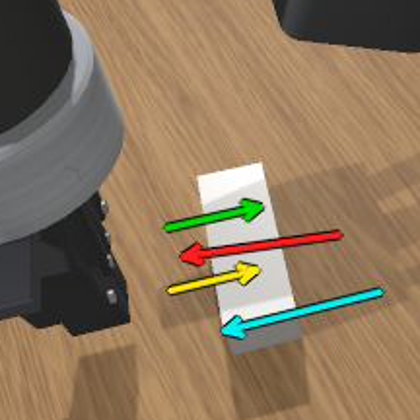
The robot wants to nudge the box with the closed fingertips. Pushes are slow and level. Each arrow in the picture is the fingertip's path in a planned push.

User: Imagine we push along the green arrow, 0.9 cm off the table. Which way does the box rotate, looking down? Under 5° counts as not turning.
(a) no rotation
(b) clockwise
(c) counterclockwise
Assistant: b
